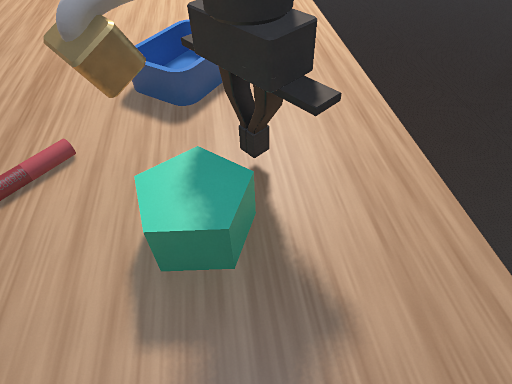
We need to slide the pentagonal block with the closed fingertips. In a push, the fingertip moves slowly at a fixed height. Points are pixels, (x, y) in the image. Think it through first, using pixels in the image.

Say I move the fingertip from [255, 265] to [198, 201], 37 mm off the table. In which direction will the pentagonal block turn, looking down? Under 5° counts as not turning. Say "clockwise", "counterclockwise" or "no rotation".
Center of mass: [197, 209]
Looking along the push, its line passes 1 mm left of the center of mass.
That leaves almost no lever to turn it.
Answer: no rotation
